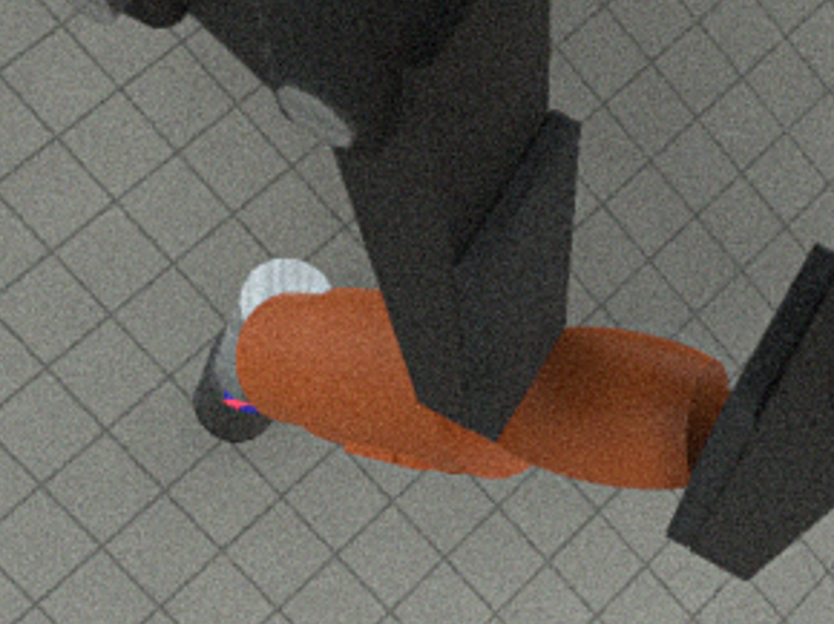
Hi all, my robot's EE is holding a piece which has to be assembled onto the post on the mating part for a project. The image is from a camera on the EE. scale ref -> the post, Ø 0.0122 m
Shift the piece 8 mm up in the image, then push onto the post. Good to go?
Not yet. Swing the piece's upper end 25° left and 13° up in the image, pivoting on its bottom. Then make that move, and slide it straight on.
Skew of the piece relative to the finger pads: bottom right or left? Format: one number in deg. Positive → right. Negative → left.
-49
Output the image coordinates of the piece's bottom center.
[292, 357]
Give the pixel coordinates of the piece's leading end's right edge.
[347, 359]
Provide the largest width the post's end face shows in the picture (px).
97 px
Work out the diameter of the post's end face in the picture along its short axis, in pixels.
90 px
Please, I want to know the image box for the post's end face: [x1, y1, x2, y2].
[241, 258, 335, 351]
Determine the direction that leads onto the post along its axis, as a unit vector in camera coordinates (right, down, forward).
[-0.30, 0.06, 0.95]
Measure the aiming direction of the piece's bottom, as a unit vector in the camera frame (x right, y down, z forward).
[-0.67, -0.18, 0.72]
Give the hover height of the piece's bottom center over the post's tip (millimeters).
5 mm
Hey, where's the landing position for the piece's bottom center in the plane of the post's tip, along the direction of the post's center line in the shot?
[287, 364]
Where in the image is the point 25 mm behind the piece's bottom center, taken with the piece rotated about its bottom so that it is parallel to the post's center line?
[322, 312]
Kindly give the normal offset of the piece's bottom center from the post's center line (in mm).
8 mm
